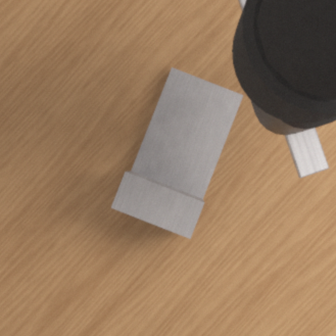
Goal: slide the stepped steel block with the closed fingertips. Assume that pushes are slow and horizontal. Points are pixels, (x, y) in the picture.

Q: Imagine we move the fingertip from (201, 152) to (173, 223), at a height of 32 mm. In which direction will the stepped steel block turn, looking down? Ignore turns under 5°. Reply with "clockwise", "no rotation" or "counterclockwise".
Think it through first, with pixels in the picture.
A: In the picture, it goes mostly down.
The center of mass is at (170, 174).
The push's line passes right of the center of mass.
Pushing down, right of the center of mass, turns it clockwise.
Answer: clockwise
